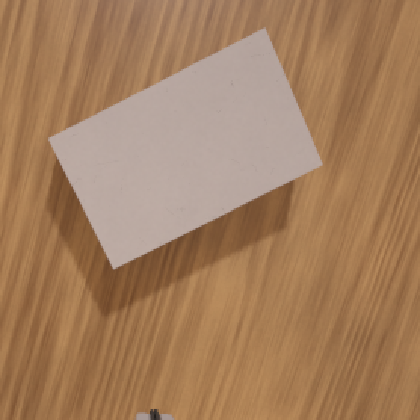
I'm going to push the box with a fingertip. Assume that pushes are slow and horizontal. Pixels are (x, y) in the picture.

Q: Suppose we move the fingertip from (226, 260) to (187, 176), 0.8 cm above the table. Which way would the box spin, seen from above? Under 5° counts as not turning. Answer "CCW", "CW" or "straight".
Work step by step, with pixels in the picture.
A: In the picture, it goes mostly up.
The center of mass is at (181, 156).
The push's line passes through the center of mass.
Pushing up, through the center of mass, slides it with almost no turn.
Answer: straight
